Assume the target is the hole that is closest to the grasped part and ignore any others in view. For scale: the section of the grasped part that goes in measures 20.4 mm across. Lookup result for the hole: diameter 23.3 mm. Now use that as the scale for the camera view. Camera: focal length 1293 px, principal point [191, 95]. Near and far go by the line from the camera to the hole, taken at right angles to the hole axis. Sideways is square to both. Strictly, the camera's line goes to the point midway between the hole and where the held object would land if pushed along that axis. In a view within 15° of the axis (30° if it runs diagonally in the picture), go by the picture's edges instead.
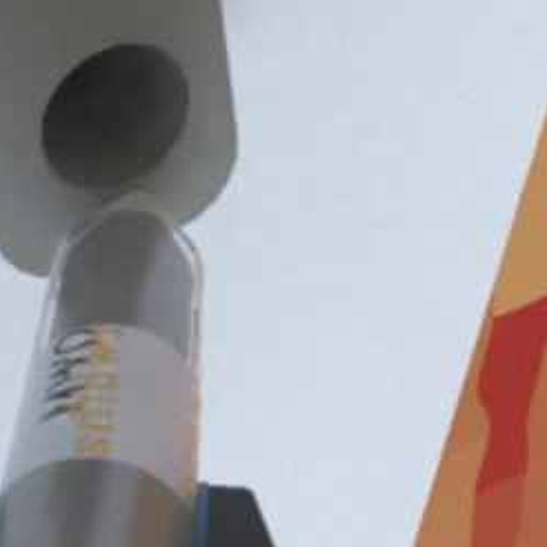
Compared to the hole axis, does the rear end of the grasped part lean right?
no
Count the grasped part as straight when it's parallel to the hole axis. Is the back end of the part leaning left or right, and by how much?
Left, 22°
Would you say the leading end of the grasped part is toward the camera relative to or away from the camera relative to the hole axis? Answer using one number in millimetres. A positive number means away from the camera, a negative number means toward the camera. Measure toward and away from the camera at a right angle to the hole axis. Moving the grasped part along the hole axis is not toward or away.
12
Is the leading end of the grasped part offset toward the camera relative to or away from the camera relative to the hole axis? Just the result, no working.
away
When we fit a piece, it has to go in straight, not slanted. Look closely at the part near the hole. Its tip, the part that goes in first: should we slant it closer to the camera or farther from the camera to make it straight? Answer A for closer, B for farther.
A
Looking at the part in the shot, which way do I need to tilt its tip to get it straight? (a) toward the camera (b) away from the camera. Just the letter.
a
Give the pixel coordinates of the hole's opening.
[119, 120]
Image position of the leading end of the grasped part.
[137, 205]
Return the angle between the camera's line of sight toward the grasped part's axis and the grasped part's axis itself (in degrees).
31 degrees
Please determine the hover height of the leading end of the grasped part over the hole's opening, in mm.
3 mm
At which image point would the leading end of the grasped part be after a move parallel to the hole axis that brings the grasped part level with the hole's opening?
[129, 196]
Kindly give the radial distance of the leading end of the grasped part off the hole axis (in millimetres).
14 mm
